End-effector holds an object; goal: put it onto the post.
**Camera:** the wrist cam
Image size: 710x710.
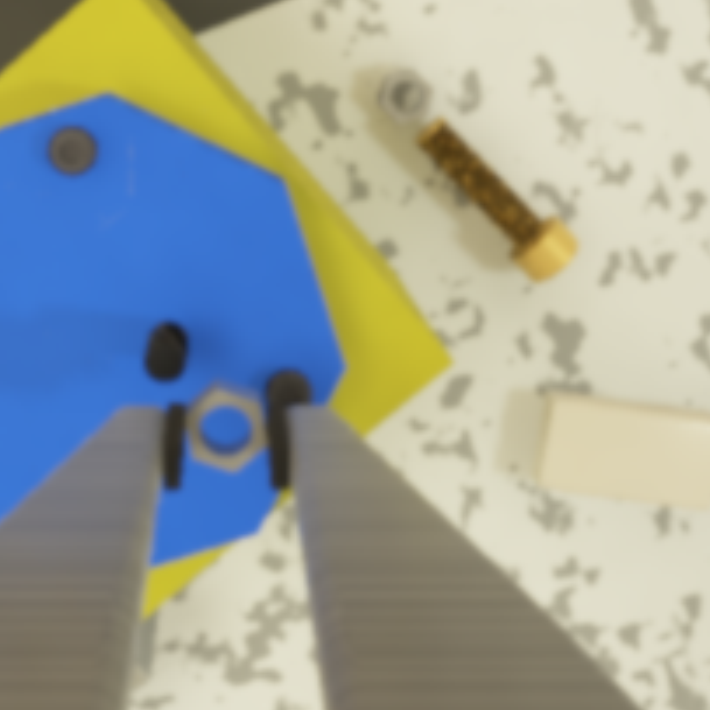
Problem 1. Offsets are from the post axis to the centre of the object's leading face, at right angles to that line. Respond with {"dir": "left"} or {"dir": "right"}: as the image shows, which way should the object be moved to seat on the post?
{"dir": "left"}

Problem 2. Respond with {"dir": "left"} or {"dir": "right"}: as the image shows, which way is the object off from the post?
{"dir": "right"}

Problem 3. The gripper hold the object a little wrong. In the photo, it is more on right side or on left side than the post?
Right side

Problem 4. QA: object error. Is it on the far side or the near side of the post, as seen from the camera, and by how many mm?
Far side, 5 mm

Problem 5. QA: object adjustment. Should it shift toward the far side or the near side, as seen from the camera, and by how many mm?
Near side, 5 mm
